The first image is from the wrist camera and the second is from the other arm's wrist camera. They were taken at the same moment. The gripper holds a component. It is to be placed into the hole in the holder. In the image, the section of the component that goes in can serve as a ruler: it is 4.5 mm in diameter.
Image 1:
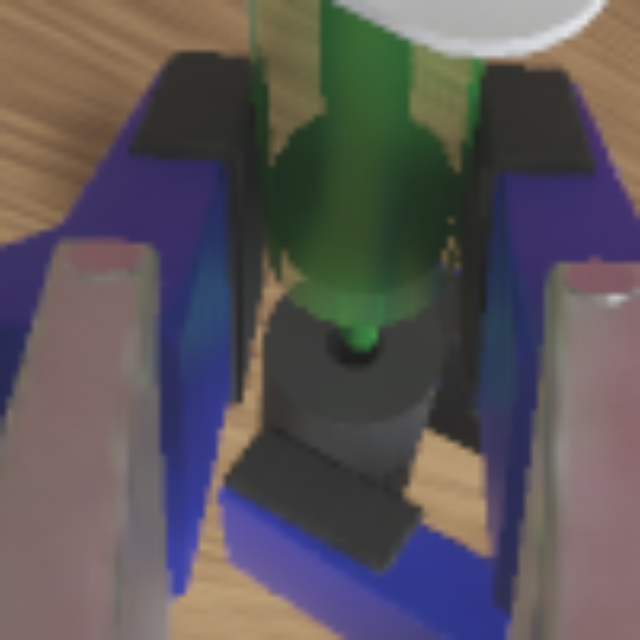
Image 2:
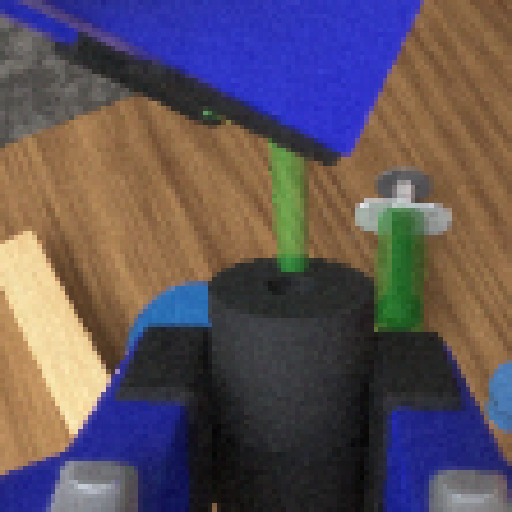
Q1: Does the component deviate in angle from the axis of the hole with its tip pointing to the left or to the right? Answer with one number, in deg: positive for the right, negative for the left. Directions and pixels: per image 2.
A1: 3
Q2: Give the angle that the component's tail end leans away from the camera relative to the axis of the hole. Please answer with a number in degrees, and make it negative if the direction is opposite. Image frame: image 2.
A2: 3
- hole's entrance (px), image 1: (354, 343)
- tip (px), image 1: (360, 333)
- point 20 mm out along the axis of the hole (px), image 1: (371, 243)
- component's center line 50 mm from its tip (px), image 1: (367, 30)
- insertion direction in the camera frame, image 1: [-0.10, 0.64, 0.76]
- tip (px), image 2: (294, 267)
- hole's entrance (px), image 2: (292, 285)
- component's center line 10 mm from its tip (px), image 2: (290, 182)
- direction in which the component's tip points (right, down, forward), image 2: [0.04, 0.93, 0.37]
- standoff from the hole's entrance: 2 mm
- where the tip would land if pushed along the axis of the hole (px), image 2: (293, 286)
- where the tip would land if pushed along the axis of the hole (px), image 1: (358, 344)
